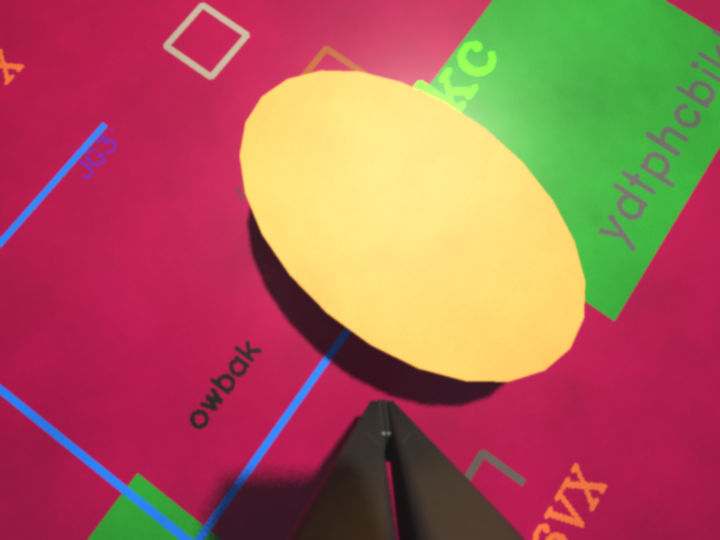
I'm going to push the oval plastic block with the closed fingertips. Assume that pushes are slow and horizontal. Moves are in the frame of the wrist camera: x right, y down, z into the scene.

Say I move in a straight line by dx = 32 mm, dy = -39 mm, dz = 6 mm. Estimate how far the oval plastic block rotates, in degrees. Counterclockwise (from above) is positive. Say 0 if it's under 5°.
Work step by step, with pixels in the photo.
The push goes from [381, 411] to [464, 302].
In the photo, it goes mostly up.
The center of mass is at [402, 230]. Projected to the push's height, it's at [404, 226].
The push's line passes right of the center of mass.
Pushing up, right of the center of mass, turns it counterclockwise.
Answer: 21
